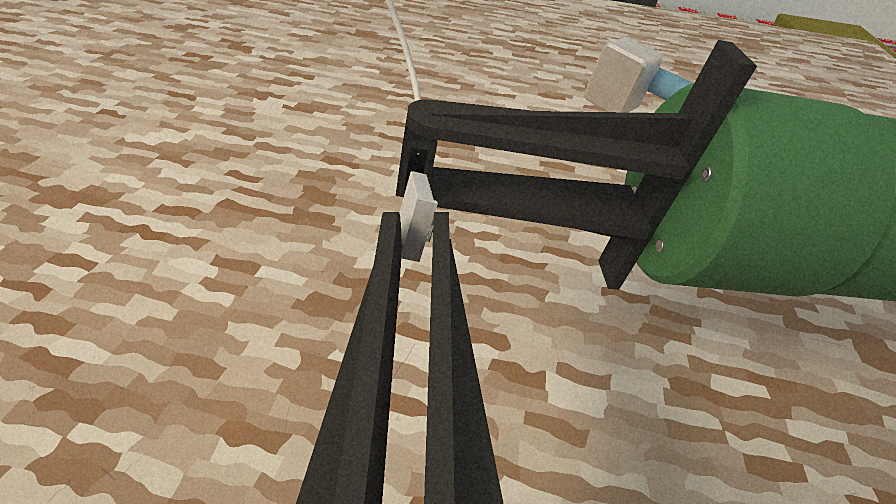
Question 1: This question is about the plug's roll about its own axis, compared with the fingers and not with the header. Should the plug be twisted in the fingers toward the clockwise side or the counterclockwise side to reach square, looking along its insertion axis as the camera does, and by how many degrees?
the counterclockwise side, 17 degrees
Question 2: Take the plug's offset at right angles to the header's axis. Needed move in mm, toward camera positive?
4.7 mm
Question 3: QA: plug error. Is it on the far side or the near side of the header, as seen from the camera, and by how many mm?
Far side, 4.7 mm
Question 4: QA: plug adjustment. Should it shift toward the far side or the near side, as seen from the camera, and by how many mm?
Near side, 4.7 mm
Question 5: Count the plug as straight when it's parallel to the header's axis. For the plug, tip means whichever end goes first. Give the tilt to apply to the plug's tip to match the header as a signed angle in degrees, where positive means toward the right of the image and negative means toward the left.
+7°
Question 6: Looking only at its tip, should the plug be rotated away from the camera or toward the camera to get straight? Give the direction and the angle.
Toward the camera, 16°
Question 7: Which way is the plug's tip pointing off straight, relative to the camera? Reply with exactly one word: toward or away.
away
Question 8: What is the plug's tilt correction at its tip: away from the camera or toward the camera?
The tip needs 16° toward the camera.
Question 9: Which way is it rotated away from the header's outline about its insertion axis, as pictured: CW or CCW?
CW
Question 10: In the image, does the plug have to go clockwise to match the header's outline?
No.
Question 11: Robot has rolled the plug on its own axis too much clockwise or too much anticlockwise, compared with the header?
clockwise
